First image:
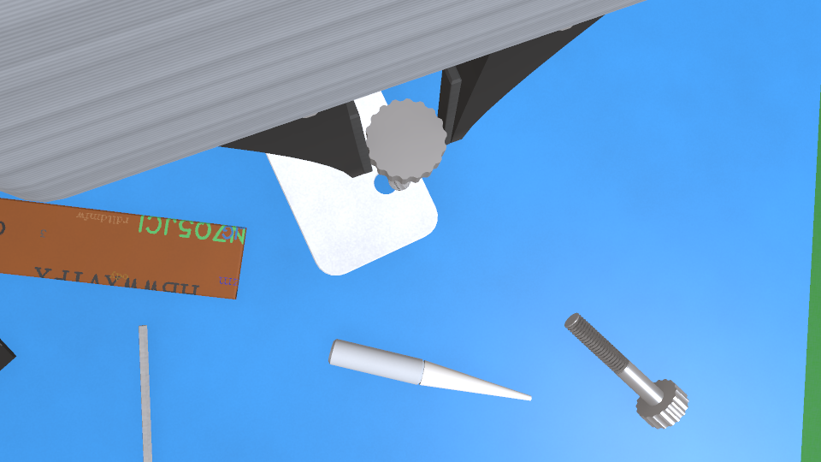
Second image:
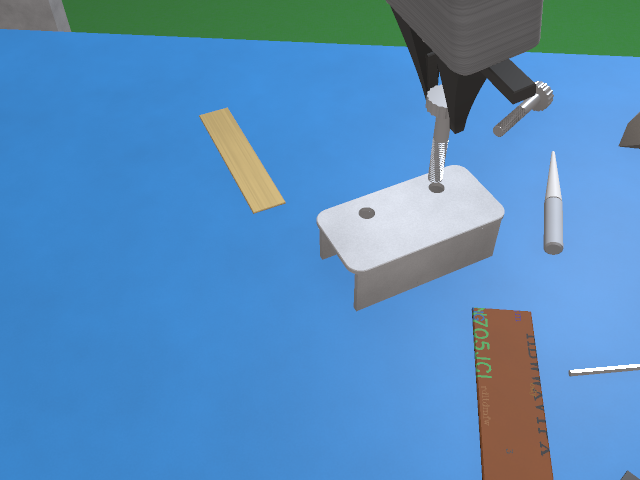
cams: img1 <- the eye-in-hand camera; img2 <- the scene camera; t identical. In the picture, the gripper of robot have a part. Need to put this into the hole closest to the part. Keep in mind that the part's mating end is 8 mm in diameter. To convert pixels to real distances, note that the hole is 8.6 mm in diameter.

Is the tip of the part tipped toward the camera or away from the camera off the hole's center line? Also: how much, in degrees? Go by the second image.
0.0°

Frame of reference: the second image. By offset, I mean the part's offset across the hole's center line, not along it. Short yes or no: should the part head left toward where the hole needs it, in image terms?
No

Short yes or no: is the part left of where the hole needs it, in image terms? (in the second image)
Yes

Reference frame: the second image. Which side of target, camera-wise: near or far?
Far.

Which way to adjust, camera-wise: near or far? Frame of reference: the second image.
Near.
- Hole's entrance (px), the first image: (385, 182)
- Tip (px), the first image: (399, 179)
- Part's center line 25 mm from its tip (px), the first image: (401, 164)
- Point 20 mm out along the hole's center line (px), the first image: (386, 170)
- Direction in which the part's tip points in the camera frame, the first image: [-0.06, 0.07, 1.00]
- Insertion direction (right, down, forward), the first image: [-0.06, 0.07, 1.00]
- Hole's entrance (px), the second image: (436, 187)
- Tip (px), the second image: (434, 178)
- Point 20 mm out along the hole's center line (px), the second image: (440, 158)
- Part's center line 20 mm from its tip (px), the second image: (439, 149)
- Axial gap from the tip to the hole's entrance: 2 mm
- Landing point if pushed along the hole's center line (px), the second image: (434, 181)
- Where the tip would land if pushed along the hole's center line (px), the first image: (399, 181)
